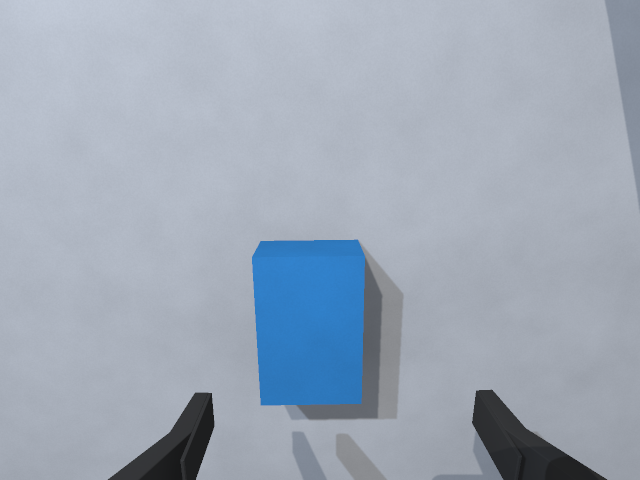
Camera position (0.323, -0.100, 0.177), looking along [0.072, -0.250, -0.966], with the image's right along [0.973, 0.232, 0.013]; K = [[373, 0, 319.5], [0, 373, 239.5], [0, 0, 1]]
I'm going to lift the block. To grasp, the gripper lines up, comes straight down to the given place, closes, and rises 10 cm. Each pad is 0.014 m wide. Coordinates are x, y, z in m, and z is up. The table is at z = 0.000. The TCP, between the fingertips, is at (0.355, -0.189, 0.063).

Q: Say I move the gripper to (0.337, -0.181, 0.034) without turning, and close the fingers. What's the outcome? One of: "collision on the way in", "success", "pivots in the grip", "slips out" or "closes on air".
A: closes on air

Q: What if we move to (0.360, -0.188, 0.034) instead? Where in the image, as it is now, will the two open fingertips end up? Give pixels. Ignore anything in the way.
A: (244, 363) and (459, 361)

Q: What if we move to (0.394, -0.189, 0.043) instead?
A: (319, 393) and (542, 391)
